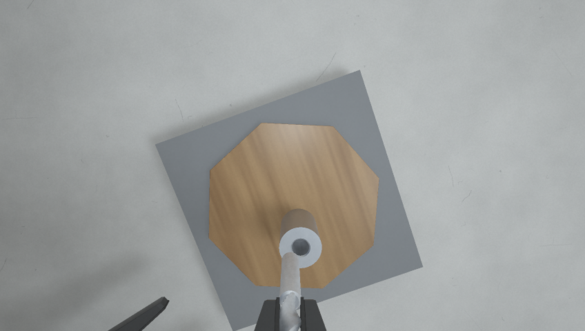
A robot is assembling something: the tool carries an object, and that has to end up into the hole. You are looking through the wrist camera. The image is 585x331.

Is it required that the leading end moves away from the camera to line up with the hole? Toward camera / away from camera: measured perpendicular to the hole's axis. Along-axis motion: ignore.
yes
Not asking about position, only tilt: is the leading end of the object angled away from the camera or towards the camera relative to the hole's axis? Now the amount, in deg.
0 deg
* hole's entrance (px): [300, 247]
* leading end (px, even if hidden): [290, 259]
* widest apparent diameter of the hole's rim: 17 px
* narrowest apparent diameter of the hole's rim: 16 px
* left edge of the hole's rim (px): [291, 248]
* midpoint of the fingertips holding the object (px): [290, 310]
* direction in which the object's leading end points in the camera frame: [0.00, -0.14, 0.99]
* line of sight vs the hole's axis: 22 deg
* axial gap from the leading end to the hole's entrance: 16 mm
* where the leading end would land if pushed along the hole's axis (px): [290, 244]
